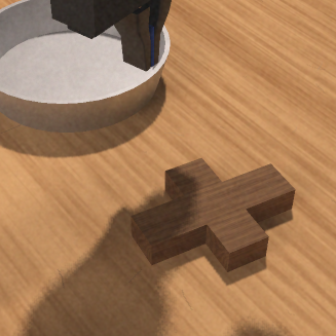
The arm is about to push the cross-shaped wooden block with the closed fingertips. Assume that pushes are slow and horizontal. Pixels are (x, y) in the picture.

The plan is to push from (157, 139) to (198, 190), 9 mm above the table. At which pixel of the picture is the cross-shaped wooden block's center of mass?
(214, 212)

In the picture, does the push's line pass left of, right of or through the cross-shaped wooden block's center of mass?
Through it

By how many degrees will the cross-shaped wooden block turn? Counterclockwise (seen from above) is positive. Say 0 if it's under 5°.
0
